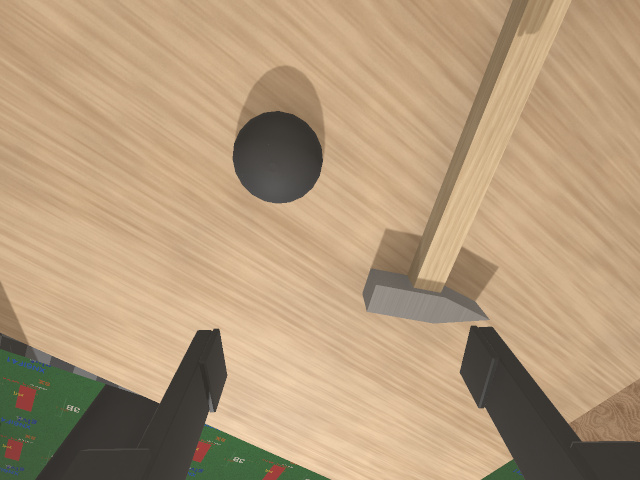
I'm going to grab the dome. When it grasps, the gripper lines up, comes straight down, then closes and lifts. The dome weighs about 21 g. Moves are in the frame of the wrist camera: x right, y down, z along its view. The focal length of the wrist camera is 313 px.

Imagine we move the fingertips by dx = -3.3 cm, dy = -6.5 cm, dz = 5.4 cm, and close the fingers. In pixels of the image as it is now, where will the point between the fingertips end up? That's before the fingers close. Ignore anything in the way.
(277, 197)

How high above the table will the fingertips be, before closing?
1.7 cm

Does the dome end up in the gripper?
No
